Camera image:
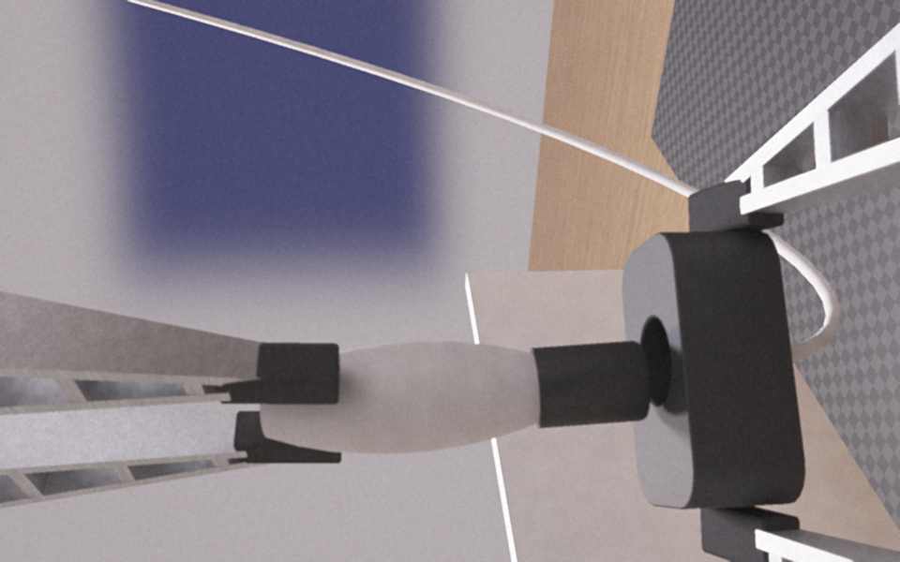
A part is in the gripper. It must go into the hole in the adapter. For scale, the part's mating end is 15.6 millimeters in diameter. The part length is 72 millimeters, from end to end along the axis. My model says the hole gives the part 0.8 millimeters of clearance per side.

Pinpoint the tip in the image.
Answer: [640, 380]
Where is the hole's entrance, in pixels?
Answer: [654, 360]
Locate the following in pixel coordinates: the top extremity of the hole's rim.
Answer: [652, 317]
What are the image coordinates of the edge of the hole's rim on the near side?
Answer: [670, 359]
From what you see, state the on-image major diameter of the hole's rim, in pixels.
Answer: 88
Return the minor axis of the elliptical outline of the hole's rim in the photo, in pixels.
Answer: 31
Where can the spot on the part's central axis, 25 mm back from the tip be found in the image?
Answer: [511, 389]
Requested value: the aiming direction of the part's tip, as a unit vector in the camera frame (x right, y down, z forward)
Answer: [1.00, -0.07, 0.03]
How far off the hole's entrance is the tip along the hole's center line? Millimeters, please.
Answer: 3.5 mm
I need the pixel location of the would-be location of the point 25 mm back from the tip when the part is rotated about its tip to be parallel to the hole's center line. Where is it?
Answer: [513, 384]
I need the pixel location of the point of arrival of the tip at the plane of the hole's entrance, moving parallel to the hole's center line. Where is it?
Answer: [657, 379]
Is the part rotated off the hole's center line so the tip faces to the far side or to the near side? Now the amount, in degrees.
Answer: 5° to the near side
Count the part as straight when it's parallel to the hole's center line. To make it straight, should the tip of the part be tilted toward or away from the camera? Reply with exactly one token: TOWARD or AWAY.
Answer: AWAY
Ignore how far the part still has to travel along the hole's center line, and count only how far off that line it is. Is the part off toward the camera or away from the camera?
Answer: toward the camera
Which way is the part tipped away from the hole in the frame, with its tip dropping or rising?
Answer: rising
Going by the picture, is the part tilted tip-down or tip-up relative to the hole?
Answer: tip-up
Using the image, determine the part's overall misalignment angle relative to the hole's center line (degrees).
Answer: 6
